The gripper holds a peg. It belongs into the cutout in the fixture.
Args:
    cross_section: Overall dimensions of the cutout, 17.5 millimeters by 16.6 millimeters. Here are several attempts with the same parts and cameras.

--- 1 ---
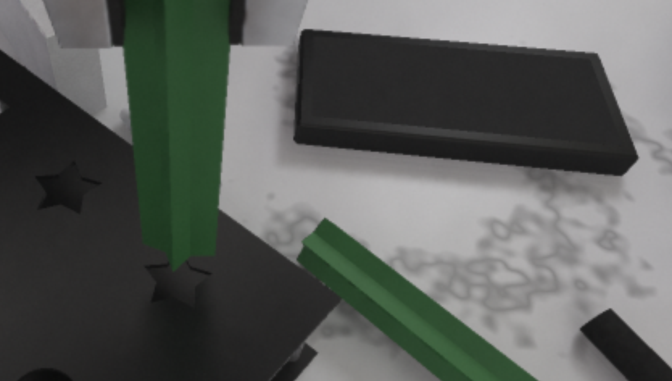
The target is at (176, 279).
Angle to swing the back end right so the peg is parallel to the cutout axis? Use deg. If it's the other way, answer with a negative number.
0

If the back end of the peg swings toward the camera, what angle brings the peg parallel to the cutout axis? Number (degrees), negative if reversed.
0

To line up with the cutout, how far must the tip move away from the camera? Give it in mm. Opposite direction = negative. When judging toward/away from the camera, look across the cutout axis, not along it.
-2.5

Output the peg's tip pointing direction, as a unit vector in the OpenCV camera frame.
[0.01, 0.58, 0.81]

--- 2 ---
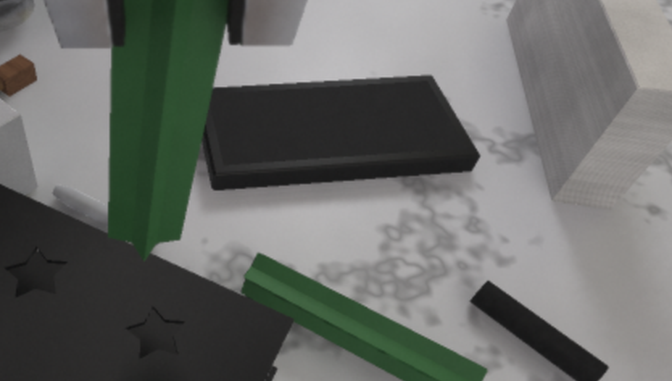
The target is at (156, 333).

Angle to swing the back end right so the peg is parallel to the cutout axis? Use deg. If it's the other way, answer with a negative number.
-5

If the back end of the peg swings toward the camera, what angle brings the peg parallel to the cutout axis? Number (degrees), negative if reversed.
-6

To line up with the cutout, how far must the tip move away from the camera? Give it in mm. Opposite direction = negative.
-4.4

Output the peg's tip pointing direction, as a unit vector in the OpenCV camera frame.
[-0.11, 0.54, 0.84]

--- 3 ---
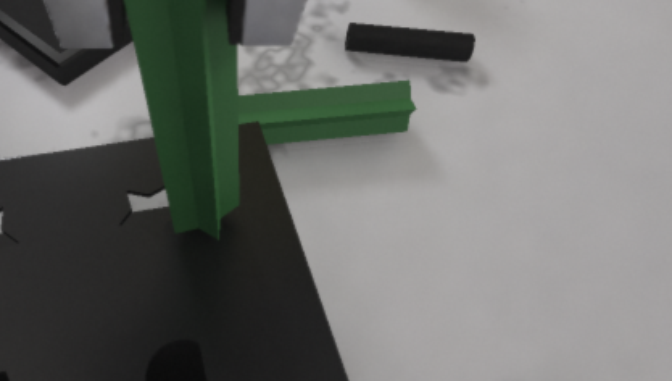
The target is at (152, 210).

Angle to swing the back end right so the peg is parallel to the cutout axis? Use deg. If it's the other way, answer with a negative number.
4

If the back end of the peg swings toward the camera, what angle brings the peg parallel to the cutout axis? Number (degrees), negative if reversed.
-6

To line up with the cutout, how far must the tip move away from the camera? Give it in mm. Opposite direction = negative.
2.5

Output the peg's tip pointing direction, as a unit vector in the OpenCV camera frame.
[0.09, 0.46, 0.88]

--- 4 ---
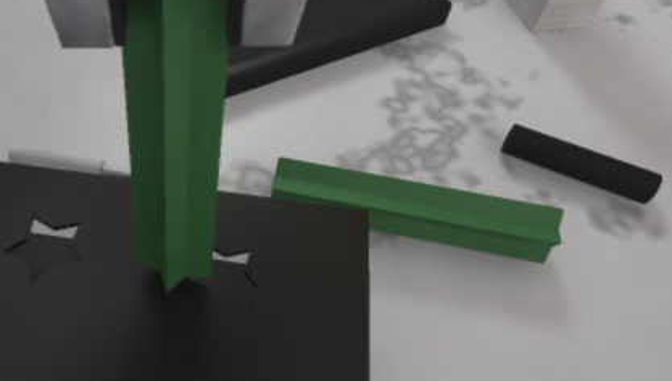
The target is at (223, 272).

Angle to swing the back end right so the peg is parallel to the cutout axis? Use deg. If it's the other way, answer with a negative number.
-1

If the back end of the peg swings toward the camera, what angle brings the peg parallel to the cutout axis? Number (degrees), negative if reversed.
6

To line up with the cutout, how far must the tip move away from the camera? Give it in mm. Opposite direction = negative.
-0.6

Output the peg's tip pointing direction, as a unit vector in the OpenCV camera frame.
[-0.01, 0.66, 0.75]

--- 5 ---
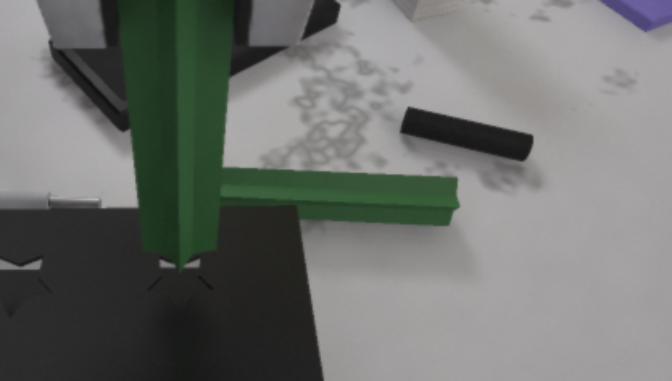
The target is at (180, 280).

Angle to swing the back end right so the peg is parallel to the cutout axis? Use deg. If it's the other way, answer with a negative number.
0

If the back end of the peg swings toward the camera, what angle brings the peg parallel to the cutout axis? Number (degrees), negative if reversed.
0

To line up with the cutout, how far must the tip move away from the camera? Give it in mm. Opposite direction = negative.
0.0

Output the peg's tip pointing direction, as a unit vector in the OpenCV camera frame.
[0.01, 0.58, 0.81]

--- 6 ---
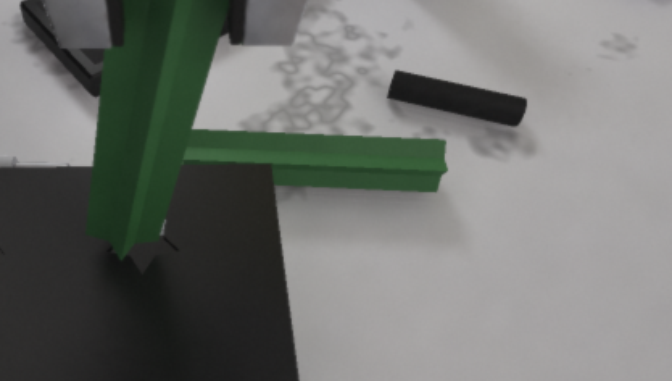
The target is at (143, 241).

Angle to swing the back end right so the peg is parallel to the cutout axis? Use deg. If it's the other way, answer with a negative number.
-10

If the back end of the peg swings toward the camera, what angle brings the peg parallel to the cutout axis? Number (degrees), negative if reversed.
-4

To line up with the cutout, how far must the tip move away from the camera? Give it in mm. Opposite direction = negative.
-1.4

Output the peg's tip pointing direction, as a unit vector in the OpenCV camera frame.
[-0.18, 0.53, 0.83]

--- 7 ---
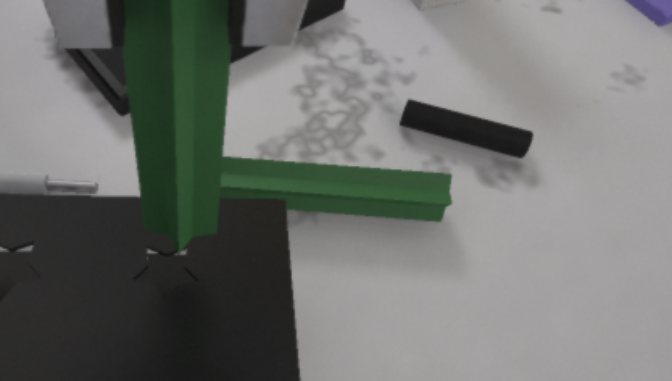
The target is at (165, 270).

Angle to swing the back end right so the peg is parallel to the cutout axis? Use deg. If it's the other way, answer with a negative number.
0

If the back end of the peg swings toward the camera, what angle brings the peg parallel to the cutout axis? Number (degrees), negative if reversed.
-2

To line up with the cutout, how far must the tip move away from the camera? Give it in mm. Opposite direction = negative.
-2.0

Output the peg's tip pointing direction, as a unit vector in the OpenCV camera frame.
[0.01, 0.51, 0.86]

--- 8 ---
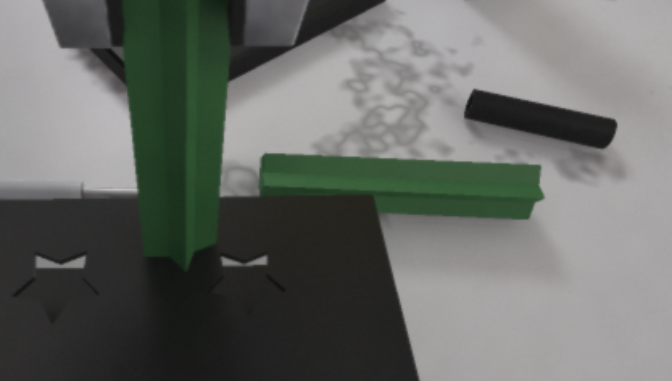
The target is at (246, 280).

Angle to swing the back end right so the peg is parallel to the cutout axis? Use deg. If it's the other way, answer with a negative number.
0

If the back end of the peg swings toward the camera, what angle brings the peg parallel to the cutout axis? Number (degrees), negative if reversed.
0

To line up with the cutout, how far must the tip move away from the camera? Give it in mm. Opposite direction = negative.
-9.1

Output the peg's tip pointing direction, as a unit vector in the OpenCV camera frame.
[0.01, 0.58, 0.81]
